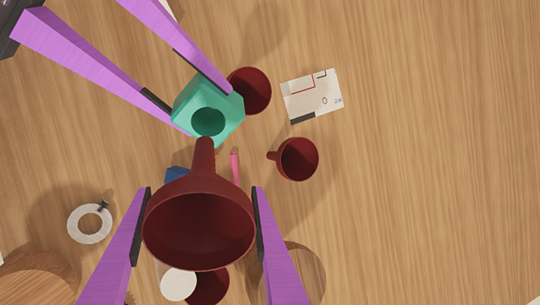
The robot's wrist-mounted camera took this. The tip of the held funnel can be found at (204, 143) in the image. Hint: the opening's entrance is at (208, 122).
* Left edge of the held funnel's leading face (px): (195, 143)
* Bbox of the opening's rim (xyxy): [190, 106, 225, 136]
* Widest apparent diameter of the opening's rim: 35 px
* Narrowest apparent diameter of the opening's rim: 30 px
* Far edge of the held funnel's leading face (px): (204, 151)
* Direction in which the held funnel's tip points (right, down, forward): [-0.12, -0.56, 0.82]
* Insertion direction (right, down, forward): [-0.12, -0.56, 0.82]
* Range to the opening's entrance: 22.8 cm
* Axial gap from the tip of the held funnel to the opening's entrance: 16.0 mm
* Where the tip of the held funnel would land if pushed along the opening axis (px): (205, 129)
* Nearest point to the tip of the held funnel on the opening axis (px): (207, 135)
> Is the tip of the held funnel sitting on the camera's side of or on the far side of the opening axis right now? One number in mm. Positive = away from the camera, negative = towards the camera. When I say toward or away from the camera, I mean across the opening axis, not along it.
5.3
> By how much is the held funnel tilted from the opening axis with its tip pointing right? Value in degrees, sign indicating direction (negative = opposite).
0
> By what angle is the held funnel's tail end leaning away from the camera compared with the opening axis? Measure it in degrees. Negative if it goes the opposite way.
0
